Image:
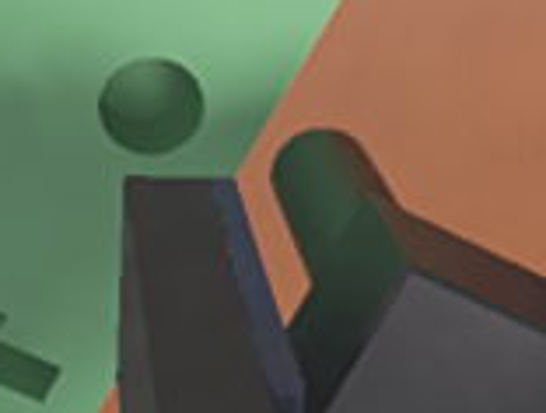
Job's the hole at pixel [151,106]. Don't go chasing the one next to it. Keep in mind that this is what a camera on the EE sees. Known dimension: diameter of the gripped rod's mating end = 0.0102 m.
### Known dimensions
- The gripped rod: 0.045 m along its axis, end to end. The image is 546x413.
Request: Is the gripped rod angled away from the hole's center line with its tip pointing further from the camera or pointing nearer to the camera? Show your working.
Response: Tip at (320, 174)
30 mm back along its center line: (403, 335)
If it were straight, that would be at (405, 351)
The difference has a component of 16.2 px nearer to the camera
At about 11.3 px/mm, that's 16.2 / 11.3 = 1.4 mm
Its back end leans asin(1.4 / 30) = 3° that way, so its tip points further from the camera
Final answer: Further

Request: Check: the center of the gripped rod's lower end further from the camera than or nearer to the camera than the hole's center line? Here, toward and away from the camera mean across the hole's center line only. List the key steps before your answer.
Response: Tip at (320, 174), hole at (151, 106)
Gap along the axis ≈ 12.9 mm
Pushed straight in, it lands at (295, 121)
Its miss has a component of 59.1 px further from the camera
Scale that way ≈ 8.39 px/mm
Offset = 59.1 / 8.39 = 7.0 mm
Final answer: Further

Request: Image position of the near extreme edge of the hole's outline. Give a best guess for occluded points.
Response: (134, 60)

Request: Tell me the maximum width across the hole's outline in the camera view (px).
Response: 106 px

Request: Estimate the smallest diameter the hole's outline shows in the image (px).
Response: 98 px
